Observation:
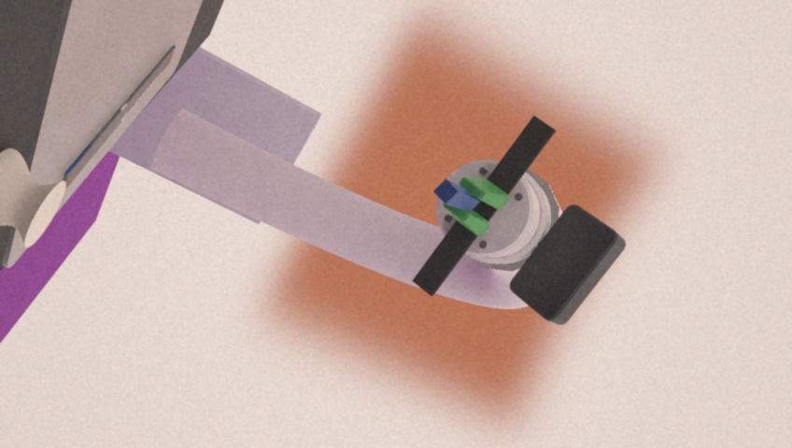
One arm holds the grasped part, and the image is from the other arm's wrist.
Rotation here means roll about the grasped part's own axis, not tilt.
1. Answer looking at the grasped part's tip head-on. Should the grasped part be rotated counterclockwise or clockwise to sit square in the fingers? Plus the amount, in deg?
9° counterclockwise
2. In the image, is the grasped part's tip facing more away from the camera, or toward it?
toward
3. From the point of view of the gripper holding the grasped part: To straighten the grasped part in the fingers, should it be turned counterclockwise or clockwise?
clockwise
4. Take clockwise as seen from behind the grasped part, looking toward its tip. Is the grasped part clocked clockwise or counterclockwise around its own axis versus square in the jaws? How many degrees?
9° counterclockwise
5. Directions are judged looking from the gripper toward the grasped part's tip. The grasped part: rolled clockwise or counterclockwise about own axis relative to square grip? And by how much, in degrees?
9° counterclockwise
